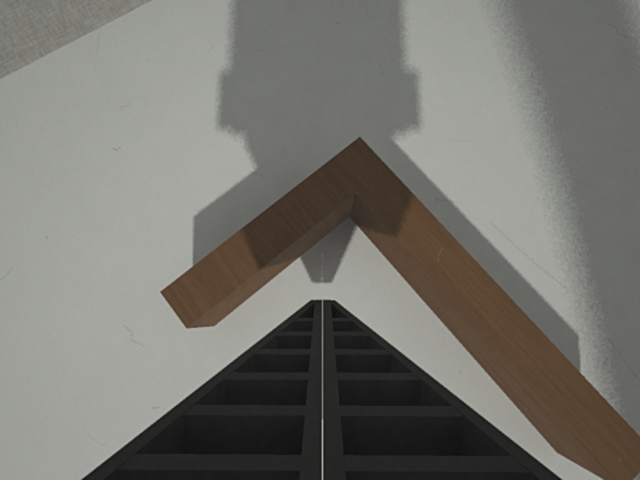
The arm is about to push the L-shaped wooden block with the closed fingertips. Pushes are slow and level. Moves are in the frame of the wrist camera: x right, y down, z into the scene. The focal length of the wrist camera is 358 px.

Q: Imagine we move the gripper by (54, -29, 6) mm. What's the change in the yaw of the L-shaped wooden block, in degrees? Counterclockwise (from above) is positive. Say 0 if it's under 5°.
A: 0
